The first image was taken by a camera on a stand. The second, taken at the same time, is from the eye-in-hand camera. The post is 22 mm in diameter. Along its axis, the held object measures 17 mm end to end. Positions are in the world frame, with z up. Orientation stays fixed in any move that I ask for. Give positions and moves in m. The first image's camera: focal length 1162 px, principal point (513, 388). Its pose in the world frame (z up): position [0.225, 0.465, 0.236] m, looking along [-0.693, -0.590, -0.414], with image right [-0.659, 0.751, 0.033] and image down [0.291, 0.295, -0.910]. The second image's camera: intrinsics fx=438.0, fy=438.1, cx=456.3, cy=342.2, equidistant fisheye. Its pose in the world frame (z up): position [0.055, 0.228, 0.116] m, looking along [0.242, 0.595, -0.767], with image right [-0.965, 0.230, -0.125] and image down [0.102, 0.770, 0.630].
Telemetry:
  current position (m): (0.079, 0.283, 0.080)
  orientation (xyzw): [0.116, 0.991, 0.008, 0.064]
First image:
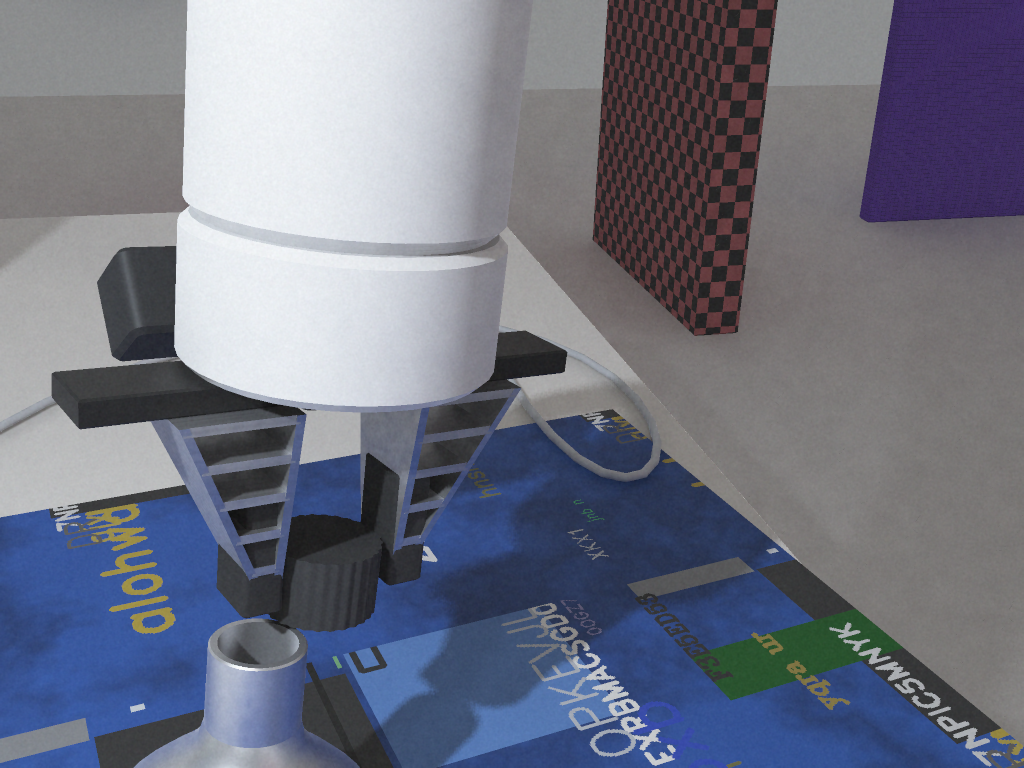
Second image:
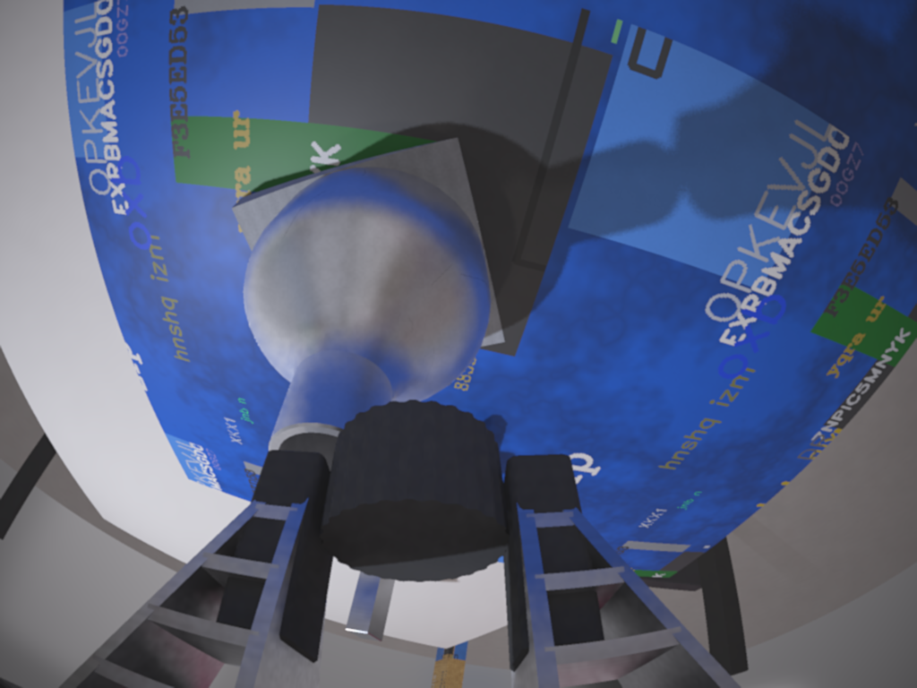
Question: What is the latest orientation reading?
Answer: [0.116, 0.991, 0.008, 0.064]
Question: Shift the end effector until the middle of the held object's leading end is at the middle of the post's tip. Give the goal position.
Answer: (0.098, 0.285, 0.080)
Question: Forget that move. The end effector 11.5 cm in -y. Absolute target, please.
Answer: (0.079, 0.168, 0.080)
